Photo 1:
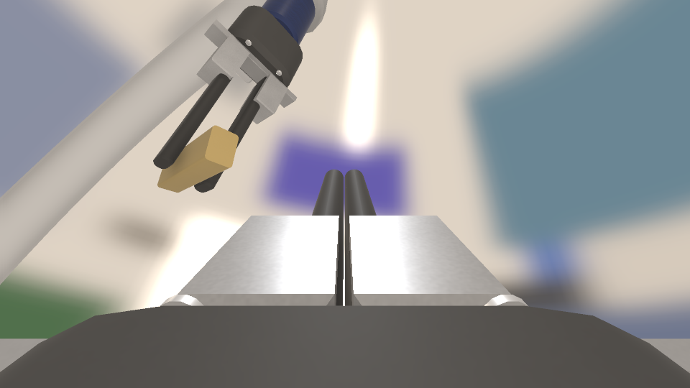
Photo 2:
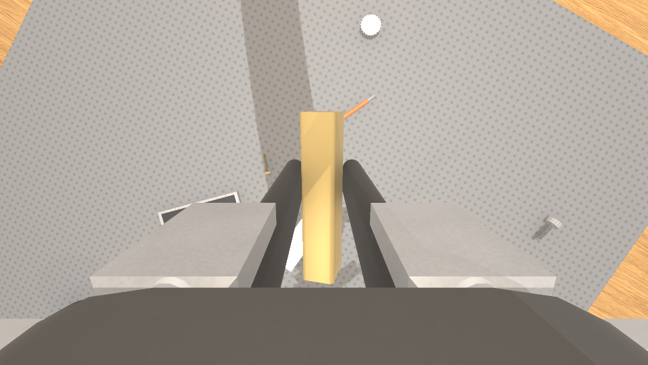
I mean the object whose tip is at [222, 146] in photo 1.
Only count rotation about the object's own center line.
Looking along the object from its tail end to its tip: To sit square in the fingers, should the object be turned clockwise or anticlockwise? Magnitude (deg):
Anticlockwise, 15 degrees
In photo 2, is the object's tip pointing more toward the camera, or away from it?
Away
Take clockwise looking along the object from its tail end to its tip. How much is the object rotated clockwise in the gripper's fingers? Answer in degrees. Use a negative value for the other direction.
15
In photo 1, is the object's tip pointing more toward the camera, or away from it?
Toward
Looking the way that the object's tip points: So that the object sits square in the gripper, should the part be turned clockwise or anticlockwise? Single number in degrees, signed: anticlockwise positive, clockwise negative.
15
